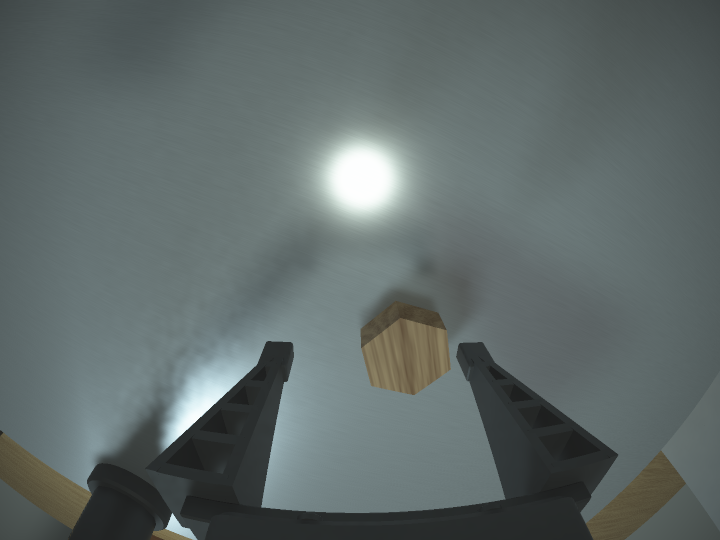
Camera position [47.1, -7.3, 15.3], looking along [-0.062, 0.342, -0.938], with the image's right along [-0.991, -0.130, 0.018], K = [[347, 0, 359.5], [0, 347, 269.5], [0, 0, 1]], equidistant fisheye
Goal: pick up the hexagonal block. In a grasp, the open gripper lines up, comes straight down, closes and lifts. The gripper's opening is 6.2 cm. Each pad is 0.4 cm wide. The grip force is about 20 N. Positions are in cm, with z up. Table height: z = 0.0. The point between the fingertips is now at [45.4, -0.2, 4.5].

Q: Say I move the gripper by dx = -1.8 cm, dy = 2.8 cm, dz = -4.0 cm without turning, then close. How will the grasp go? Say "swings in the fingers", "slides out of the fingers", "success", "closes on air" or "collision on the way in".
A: success

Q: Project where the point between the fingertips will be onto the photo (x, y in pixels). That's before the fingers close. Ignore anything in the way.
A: [398, 356]

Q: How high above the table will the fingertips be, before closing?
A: 0.5 cm

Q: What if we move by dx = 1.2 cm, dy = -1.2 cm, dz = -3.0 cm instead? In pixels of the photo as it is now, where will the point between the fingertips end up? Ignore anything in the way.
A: [348, 287]

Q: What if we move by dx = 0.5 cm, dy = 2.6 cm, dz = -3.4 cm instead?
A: [353, 356]
